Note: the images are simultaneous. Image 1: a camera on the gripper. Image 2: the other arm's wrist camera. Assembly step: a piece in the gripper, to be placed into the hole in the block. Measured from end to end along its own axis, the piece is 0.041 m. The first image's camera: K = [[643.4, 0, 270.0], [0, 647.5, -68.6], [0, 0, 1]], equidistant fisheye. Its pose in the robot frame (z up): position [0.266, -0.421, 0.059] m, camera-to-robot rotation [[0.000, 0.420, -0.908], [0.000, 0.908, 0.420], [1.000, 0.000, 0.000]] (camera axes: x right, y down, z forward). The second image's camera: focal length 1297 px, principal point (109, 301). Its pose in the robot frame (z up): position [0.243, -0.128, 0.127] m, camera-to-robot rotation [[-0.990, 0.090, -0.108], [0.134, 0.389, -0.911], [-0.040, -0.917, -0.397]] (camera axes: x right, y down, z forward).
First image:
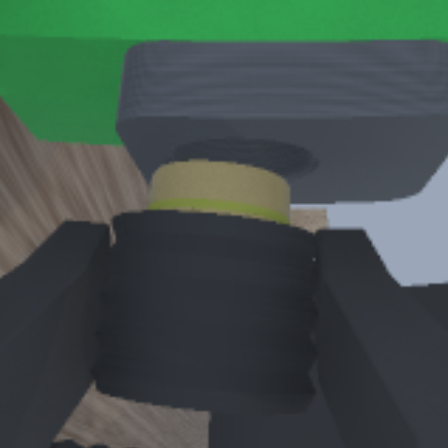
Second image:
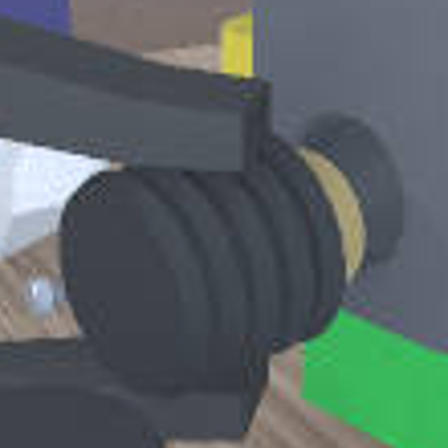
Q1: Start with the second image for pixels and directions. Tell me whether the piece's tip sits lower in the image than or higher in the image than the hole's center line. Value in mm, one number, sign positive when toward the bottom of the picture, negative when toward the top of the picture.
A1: 2
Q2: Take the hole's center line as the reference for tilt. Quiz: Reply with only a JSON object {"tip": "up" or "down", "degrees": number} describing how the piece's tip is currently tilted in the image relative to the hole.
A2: {"tip": "up", "degrees": 3}
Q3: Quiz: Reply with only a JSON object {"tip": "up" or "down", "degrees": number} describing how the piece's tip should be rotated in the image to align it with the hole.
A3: {"tip": "down", "degrees": 3}
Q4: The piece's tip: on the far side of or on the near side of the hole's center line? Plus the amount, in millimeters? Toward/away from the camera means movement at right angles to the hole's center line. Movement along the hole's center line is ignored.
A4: far side, 4 mm
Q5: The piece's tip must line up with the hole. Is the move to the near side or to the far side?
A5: near side
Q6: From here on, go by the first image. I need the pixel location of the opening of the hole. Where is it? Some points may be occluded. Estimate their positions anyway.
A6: (242, 164)
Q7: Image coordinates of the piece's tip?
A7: (221, 181)
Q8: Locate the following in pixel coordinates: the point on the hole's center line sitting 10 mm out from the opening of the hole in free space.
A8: (241, 214)
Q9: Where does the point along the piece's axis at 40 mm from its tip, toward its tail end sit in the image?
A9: (201, 397)
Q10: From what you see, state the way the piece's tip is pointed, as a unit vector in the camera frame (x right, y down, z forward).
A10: [0.06, -0.78, 0.62]
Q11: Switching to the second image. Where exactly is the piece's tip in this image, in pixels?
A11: (313, 218)
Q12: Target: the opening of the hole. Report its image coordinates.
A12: (342, 197)
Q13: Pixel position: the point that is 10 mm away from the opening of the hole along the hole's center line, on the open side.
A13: (298, 209)
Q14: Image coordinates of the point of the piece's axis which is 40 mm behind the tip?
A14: (124, 289)
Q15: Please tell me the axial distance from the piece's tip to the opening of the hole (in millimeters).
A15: 4 mm
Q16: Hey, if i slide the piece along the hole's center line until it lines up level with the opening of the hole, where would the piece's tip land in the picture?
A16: (332, 213)
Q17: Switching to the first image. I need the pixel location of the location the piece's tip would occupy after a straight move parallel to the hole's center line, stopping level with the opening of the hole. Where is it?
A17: (222, 160)
